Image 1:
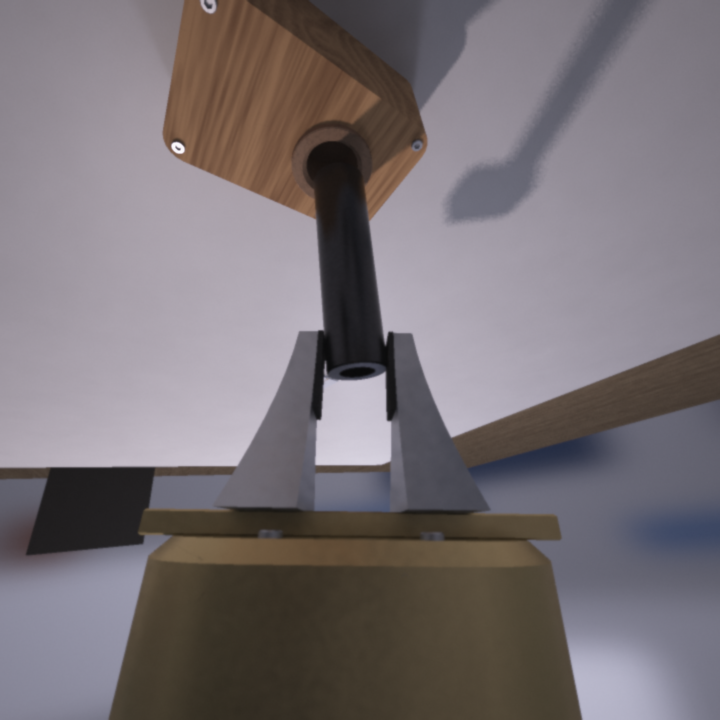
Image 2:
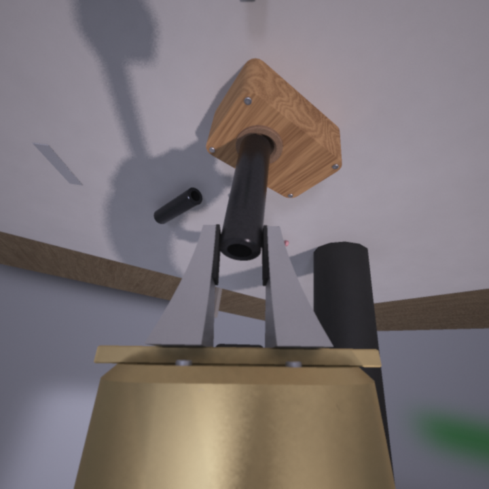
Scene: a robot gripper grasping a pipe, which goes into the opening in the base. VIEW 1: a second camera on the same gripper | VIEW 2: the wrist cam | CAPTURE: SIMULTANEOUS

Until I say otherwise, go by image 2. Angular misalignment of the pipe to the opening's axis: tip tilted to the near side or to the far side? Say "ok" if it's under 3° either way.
Far side
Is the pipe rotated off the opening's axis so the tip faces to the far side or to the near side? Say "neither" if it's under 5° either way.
Far side
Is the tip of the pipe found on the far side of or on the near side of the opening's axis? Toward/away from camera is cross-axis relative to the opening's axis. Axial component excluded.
Near side
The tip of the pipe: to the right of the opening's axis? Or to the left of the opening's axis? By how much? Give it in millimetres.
2.3 mm left
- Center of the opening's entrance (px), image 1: (332, 169)
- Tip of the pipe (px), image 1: (338, 184)
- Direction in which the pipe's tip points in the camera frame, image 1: [-0.10, -0.94, 0.32]
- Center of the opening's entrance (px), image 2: (258, 148)
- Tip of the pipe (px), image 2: (255, 148)
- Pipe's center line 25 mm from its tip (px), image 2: (251, 174)
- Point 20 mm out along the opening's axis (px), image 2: (255, 171)
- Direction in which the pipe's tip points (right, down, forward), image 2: [0.12, -0.83, 0.54]
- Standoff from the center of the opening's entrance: 4.2 mm
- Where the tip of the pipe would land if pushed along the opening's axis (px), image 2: (256, 144)
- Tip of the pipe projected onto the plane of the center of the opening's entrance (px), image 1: (338, 177)
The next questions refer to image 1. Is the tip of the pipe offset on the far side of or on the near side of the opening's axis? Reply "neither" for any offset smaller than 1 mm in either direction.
Far side
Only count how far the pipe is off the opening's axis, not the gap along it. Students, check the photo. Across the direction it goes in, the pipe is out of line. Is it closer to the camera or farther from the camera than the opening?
Farther
